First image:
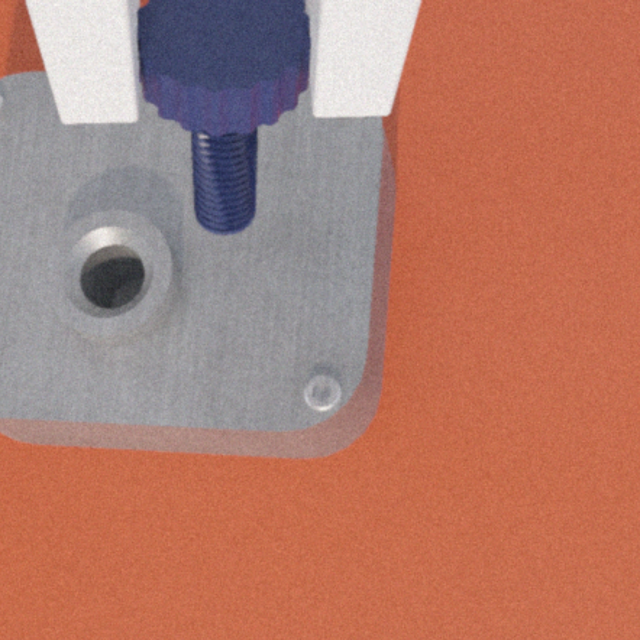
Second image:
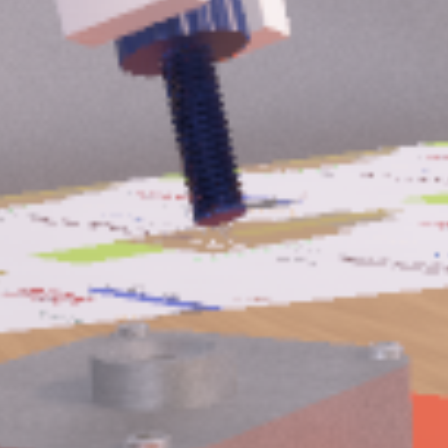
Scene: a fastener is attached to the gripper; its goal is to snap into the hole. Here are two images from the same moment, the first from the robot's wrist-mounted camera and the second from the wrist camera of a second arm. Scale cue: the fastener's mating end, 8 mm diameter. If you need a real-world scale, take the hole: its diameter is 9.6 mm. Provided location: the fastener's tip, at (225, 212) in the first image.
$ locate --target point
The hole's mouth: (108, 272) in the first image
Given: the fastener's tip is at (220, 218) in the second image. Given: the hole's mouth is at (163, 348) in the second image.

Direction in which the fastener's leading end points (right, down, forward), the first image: [0.02, 0.50, 0.87]
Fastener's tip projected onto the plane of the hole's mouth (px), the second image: (224, 319)
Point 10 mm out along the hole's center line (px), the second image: (161, 267)
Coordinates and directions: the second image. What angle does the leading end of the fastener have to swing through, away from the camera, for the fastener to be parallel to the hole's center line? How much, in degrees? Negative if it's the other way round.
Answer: 19
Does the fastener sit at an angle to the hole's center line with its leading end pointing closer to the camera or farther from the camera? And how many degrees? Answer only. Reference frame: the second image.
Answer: 19° closer
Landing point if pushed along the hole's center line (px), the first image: (246, 248)
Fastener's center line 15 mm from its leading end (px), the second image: (198, 114)
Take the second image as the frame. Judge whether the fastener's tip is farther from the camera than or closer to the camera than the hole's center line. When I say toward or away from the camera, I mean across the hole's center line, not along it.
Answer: Farther
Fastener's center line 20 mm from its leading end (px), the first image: (223, 97)
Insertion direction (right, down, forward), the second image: [0.04, 1.00, -0.09]
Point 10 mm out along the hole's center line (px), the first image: (85, 248)
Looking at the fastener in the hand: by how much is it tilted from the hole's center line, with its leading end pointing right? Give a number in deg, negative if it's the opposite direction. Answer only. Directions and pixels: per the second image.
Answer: 10
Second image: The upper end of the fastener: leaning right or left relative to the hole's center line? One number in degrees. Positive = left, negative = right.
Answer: 10
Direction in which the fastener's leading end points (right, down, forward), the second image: [0.23, 0.89, -0.40]
